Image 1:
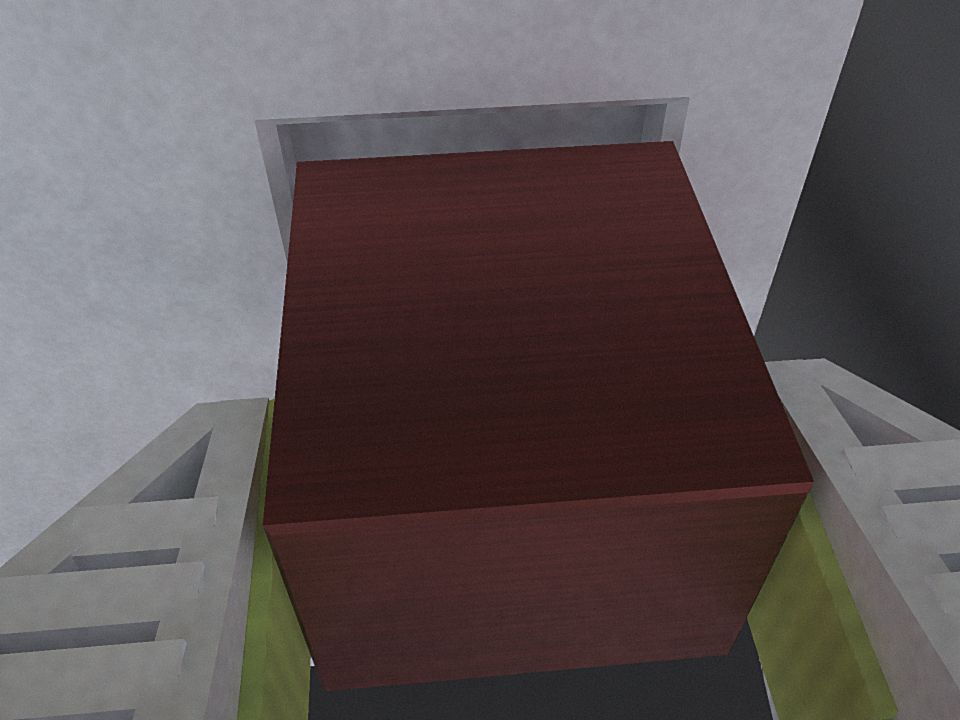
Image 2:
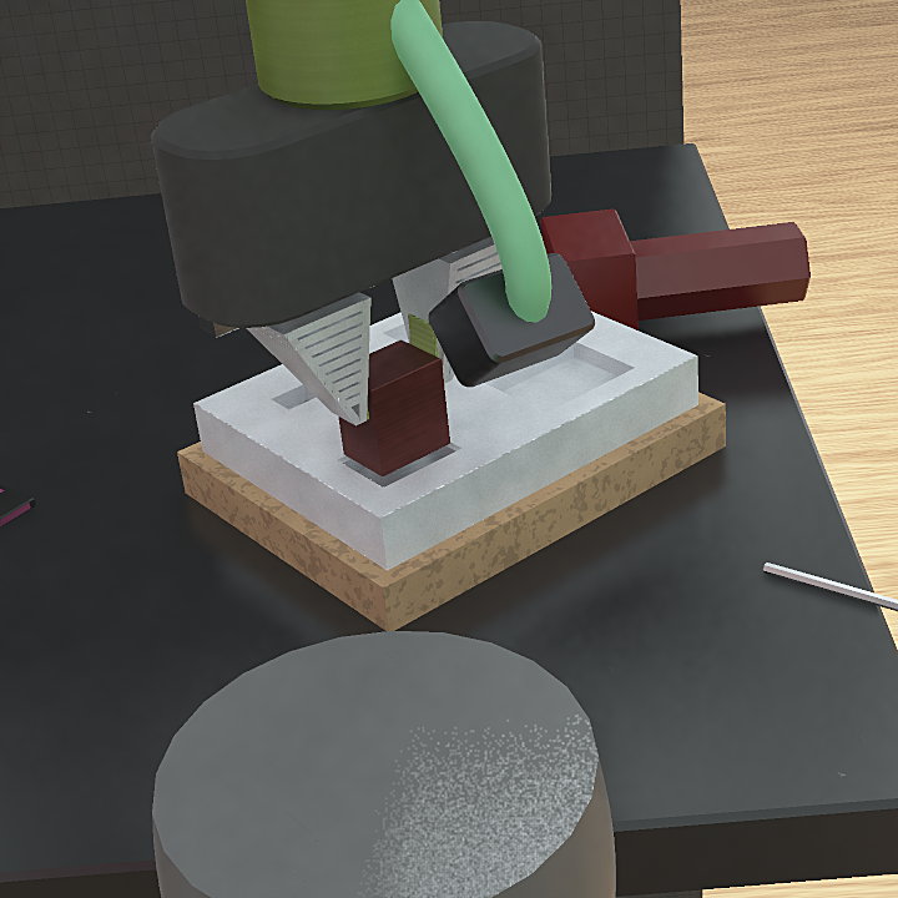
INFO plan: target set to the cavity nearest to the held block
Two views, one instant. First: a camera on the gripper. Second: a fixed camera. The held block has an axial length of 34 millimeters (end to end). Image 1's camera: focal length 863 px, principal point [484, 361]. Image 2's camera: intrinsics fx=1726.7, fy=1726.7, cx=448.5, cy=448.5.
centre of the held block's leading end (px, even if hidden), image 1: [487, 254]
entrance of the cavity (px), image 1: [477, 239]
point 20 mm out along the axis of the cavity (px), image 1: [499, 406]
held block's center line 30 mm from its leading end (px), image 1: [527, 544]
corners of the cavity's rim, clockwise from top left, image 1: [274, 134], [671, 112], [634, 321], [319, 343]
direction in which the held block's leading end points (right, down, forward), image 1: [-0.09, -0.74, 0.67]
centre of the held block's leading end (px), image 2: [397, 449]
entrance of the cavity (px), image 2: [399, 454]
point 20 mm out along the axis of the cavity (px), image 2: [393, 405]
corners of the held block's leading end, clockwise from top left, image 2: [345, 455], [411, 423], [449, 444], [382, 477]
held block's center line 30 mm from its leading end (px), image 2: [387, 375]
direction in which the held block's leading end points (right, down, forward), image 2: [0.09, 0.86, 0.51]
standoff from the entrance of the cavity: 2.2 mm
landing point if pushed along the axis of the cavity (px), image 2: [397, 455]
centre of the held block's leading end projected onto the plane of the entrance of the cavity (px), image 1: [484, 238]
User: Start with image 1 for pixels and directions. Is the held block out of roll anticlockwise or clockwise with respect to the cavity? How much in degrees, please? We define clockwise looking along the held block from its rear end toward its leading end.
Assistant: 0 degrees
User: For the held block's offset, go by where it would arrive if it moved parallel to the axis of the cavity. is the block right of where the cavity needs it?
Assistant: yes
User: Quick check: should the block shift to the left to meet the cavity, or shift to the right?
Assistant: It should shift to the left.
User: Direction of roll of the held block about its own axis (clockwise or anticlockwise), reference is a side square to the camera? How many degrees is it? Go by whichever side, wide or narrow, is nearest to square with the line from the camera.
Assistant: clockwise, 6 degrees
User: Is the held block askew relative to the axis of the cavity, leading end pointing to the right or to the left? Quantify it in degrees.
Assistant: 0 degrees
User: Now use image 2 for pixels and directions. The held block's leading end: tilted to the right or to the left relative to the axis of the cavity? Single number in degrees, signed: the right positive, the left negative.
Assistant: 0
